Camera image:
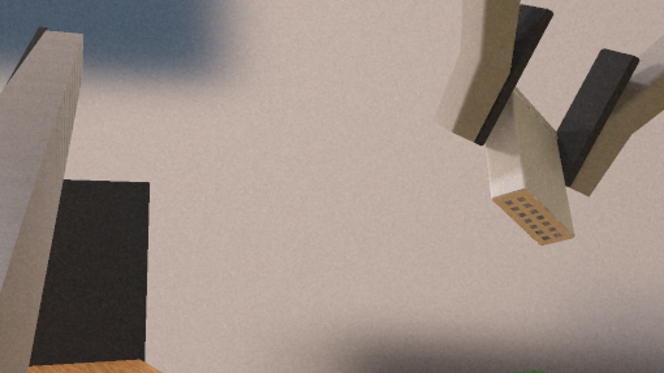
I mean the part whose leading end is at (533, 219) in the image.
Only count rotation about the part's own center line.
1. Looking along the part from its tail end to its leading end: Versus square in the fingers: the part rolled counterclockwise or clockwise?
counterclockwise

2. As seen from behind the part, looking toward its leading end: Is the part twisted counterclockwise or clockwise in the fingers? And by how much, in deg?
20 degrees counterclockwise
